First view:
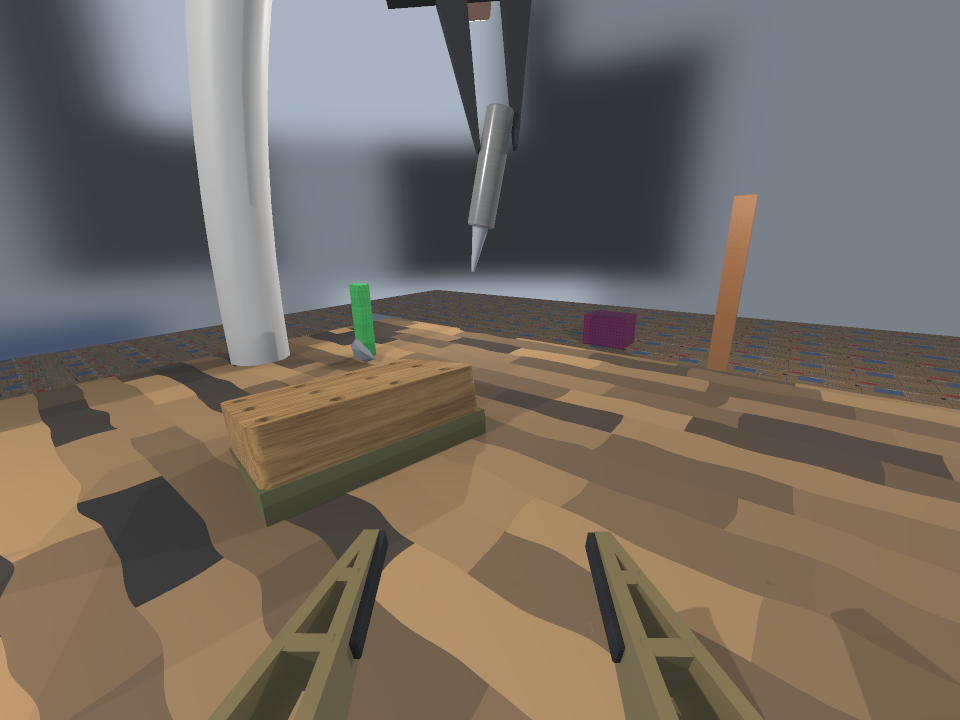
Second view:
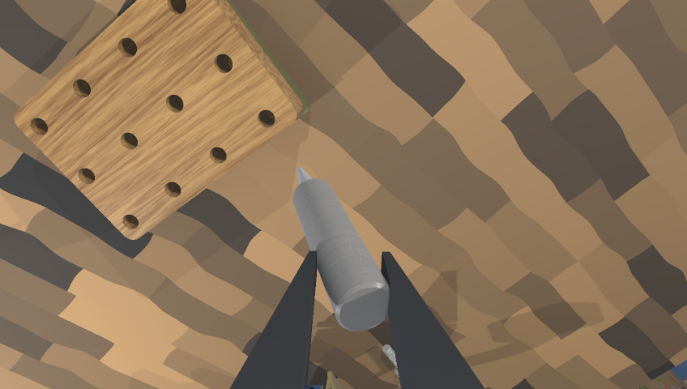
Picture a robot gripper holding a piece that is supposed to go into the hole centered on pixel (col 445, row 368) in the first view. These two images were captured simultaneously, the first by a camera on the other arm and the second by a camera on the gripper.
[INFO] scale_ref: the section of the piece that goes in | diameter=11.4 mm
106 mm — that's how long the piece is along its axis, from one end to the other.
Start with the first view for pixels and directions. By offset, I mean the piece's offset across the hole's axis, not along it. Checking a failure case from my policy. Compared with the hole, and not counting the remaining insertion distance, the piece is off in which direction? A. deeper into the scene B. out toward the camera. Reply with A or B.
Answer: B
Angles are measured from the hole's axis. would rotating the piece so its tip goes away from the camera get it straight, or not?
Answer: no
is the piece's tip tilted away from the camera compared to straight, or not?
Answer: yes
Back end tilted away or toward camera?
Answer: toward
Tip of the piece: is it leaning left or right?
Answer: Left.
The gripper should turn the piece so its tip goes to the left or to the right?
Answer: So the tip goes to the right.
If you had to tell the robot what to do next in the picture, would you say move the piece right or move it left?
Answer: I'd say move it left.
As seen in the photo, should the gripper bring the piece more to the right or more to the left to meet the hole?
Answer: It should bring it more to the left.
